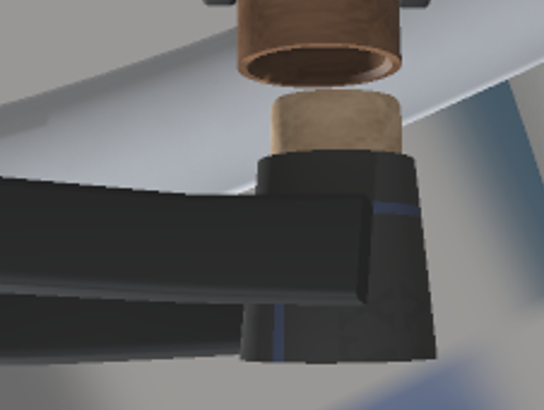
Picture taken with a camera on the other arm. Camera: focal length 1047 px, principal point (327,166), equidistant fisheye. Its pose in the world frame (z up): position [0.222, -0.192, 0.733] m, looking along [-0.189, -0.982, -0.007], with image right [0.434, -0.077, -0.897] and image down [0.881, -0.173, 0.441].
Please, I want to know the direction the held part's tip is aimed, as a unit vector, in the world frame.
[-0.90, 0.03, -0.43]
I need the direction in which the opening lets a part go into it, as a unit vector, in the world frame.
[-0.91, 0.00, -0.41]
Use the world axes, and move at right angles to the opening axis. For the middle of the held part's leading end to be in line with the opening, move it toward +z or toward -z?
+z
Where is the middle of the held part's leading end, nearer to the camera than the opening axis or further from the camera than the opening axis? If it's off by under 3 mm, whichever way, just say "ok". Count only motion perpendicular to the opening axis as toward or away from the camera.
ok
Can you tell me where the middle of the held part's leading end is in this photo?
(335,102)
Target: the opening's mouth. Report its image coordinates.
(319,67)
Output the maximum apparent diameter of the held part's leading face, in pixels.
123
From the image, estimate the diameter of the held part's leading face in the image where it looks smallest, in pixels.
25
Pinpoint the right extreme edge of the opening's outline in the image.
(385,65)
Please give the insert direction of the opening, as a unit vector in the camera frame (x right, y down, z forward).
[-0.02, -0.98, 0.18]
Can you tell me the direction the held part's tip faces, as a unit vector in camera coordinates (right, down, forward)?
[-0.01, -0.99, 0.14]
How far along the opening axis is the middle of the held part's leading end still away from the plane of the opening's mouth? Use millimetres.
4.9 mm
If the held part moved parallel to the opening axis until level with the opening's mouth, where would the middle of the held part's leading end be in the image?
(335,68)
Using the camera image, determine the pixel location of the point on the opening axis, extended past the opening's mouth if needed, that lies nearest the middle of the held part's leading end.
(320,101)
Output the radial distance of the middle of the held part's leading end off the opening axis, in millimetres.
2.2
